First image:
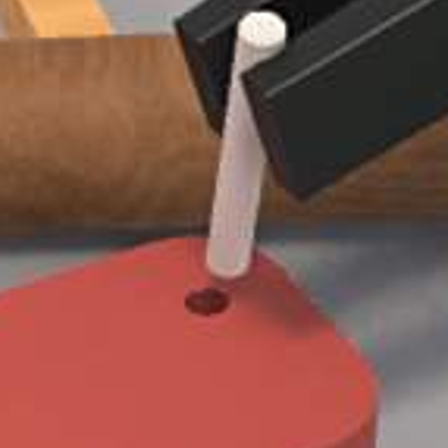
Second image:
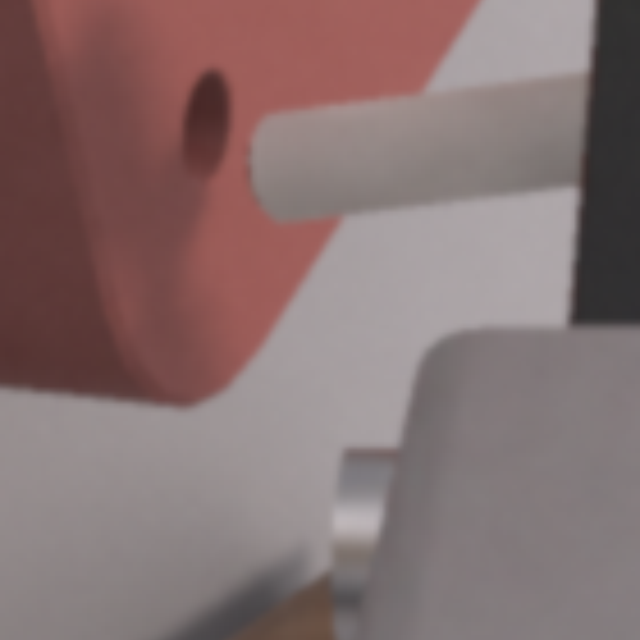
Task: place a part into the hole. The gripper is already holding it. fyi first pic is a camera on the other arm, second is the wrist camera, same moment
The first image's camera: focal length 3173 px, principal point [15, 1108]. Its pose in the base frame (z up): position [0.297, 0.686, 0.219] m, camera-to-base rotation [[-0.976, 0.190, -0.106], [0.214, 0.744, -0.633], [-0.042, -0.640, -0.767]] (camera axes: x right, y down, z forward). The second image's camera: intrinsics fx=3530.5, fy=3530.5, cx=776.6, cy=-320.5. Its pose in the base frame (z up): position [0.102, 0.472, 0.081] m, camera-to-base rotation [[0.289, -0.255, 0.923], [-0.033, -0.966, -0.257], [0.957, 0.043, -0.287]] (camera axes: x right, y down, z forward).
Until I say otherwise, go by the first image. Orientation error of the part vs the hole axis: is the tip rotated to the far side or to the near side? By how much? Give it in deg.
far side, 12°
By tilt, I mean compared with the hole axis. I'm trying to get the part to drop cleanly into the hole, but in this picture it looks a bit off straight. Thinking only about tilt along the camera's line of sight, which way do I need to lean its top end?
Away from the camera
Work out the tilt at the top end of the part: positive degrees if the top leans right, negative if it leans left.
+6°
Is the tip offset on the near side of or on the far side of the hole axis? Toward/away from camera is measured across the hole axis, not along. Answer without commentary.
far side
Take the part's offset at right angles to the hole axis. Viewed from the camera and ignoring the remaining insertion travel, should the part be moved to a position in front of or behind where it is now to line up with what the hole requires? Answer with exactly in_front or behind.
in_front
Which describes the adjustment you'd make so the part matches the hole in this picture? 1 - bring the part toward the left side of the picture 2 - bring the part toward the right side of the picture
1
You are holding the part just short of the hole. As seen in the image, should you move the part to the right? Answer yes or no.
No
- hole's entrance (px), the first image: [207, 301]
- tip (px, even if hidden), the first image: [226, 264]
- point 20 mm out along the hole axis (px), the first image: [208, 134]
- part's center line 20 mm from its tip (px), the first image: [248, 122]
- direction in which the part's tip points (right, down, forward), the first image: [-0.05, 0.47, 0.88]
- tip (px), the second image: [268, 169]
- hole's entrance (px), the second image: [208, 127]
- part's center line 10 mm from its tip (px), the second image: [484, 141]
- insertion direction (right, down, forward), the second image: [-0.96, -0.04, 0.29]
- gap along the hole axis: 3.7 mm
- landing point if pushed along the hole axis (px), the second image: [185, 162]
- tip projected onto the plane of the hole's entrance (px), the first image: [226, 294]
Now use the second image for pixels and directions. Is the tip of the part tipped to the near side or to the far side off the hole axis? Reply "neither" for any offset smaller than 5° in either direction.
far side
